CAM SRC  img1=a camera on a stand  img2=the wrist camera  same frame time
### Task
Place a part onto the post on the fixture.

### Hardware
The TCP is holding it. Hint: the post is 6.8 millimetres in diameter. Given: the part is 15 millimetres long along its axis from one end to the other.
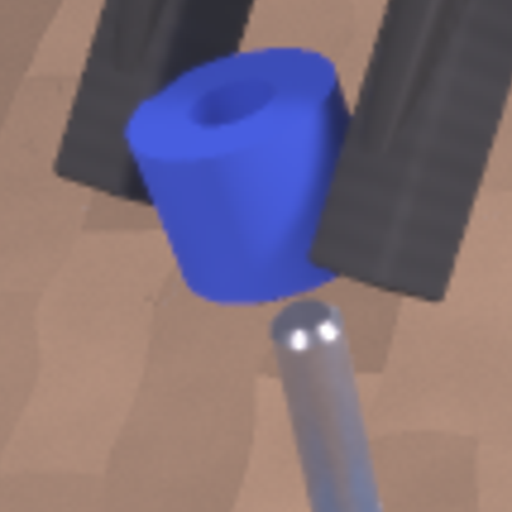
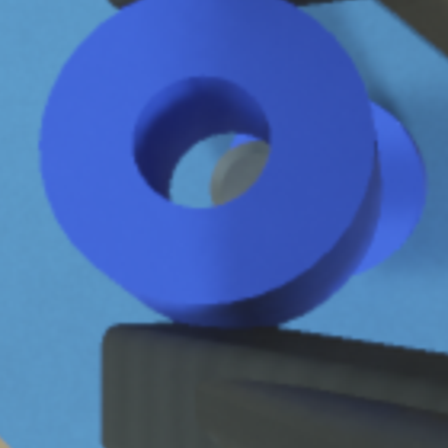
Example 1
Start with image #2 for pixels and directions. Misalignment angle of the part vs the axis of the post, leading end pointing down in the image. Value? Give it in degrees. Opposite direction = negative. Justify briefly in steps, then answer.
Leading end at (230, 190)
10 mm back along its center line: (211, 159)
If it were straight, that would be at (206, 192)
The difference has a component of 32.7 px up in the image
At about 16.51 px/mm, that's 32.7 / 16.51 = 2.0 mm
Its rear end leans asin(2.0 / 10) = 12° that way, so its leading end points down in the image
=> +12
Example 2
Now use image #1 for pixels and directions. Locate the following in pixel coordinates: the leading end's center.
(285, 247)
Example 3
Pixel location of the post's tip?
(304, 315)
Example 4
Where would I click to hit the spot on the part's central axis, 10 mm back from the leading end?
(250, 152)
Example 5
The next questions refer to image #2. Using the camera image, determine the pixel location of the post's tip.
(256, 187)
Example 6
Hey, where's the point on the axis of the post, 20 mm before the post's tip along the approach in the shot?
(214, 190)
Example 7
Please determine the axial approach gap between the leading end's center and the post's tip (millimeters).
8.5
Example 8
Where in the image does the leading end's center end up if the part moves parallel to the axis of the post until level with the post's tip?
(247, 189)
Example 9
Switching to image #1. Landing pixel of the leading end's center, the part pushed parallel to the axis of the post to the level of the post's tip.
(301, 320)
